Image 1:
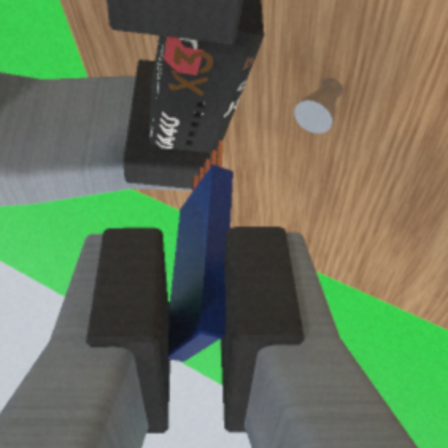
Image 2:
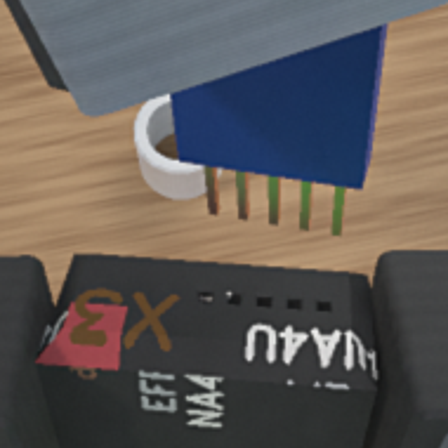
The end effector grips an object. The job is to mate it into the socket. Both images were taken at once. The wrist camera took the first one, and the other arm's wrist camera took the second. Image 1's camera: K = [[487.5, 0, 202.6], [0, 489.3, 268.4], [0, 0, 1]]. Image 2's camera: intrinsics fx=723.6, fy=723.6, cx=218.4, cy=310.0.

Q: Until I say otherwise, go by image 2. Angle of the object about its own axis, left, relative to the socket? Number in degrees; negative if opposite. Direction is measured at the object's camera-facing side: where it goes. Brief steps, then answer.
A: Across its tip, its midline runs from (210,211) to (341,233)
Matched to the socket, that would run from (207,220) to (342,223)
So it's rolled about 12° left
Answer: +12
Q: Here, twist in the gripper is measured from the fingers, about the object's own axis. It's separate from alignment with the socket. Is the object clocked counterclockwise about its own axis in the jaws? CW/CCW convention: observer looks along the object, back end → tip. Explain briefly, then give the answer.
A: Across its tip, its midline runs from (210,211) to (341,233)
Square in the fingers, that would run from (207,229) to (341,213)
So it's rolled about 23° clockwise
Answer: No
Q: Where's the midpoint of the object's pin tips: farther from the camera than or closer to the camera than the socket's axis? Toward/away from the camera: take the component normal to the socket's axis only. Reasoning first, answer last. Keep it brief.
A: Image 2: tip at (274,221), socket at (264,300)
Image 1: tip at (207,160), socket at (194,125)
Let g be the gap along the axis, d the offset away from image 2's camera, and s the offset to the right in image 2
s ≈ 0.4 mm
In image 2 it looks 6.4 mm out along the axis: 0.71 g + 0.71 d = 6.4
In image 1 it looks 2.1 mm across the axis (right is positive): 0.98 d - 0.2 s = 2.1
Solving: g = 6.8 mm, d = 2.2 mm
Answer: Farther
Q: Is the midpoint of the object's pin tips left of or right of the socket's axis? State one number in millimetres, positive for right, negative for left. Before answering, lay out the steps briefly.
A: Tip at (274,221), socket at (264,300)
Gap along the axis ≈ 6.8 mm
Pushed straight in, it lands at (269,283)
Its miss has a component of 4.1 px right
Scale that way ≈ 11.6 px/mm
Offset = 4.1 / 11.6 = 0.4 mm
Answer: +0.4
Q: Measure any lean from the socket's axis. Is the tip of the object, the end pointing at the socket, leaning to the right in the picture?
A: Yes
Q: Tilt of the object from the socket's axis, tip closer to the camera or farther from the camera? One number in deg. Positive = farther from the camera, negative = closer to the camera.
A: +6
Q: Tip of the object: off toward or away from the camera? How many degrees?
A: Away, 6°
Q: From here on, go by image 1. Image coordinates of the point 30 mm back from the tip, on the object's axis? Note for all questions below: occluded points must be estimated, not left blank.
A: (193,327)
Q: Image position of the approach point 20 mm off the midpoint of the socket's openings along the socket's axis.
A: (195,228)
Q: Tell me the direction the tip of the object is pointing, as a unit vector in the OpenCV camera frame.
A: [0.07, -0.89, 0.46]
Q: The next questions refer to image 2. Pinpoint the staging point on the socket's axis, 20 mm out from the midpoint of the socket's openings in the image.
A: (279,85)
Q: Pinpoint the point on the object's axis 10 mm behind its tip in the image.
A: (273,118)
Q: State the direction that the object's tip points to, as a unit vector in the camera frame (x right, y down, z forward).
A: [0.06, 0.62, 0.78]
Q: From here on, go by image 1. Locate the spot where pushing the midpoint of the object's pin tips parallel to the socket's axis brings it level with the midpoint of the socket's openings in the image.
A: (206,128)
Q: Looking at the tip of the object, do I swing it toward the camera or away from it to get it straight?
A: Toward
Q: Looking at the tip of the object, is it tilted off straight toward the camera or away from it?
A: Away
